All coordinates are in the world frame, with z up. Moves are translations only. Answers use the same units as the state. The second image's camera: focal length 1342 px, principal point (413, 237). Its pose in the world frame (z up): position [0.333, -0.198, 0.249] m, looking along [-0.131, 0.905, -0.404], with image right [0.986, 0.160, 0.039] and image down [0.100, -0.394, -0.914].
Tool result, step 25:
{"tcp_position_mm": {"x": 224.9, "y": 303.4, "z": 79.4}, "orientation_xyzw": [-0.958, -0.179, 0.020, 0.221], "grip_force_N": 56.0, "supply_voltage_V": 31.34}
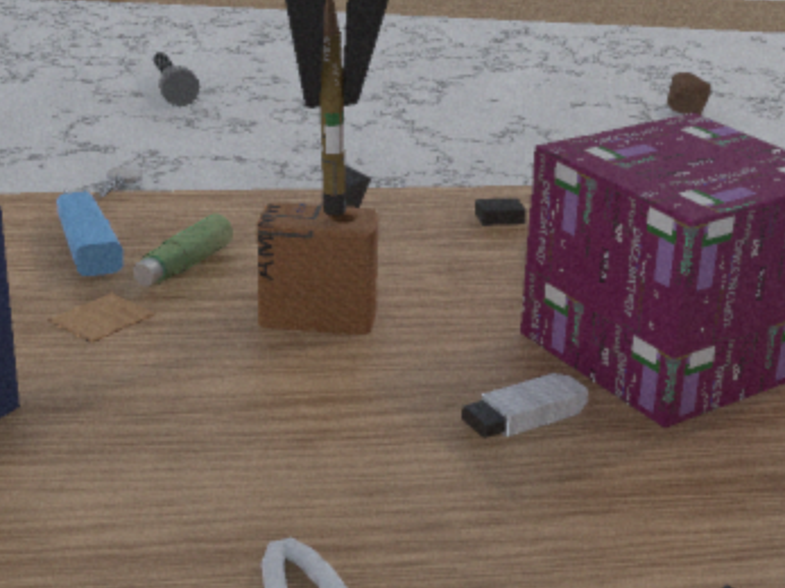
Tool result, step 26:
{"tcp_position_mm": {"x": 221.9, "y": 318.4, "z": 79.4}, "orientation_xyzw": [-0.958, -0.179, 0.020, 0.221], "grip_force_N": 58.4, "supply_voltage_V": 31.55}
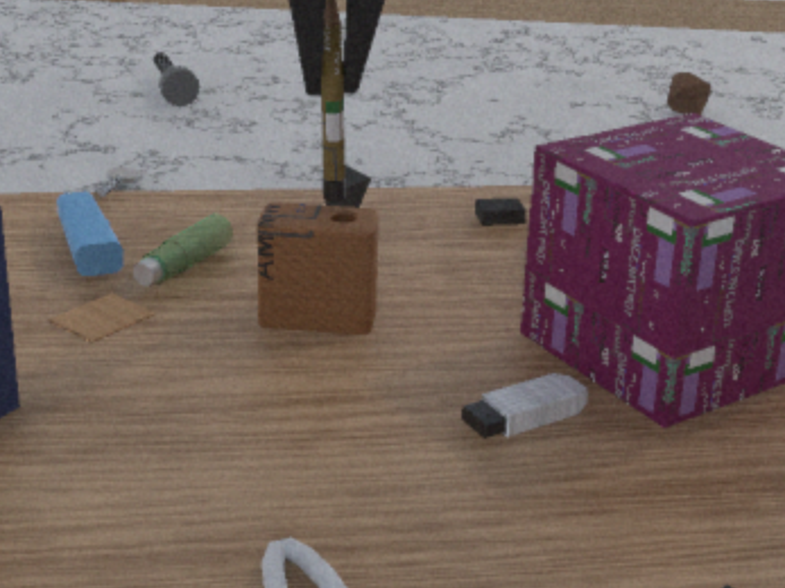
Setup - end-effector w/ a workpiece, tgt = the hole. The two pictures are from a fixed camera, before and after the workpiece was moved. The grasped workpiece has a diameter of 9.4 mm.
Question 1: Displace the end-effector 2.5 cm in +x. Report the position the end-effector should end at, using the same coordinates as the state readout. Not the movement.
{"x": 246.9, "y": 318.4, "z": 79.4}
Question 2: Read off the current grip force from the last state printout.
58.4 N
